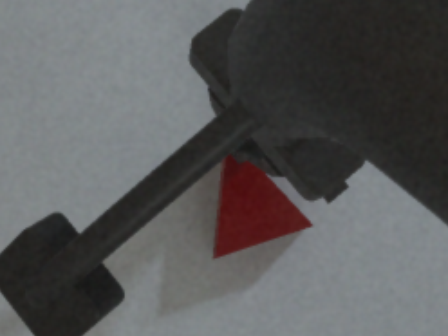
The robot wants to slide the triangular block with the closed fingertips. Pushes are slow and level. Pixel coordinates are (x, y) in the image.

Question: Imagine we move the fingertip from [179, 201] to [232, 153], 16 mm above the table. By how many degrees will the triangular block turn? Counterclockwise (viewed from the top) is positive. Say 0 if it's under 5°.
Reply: -24
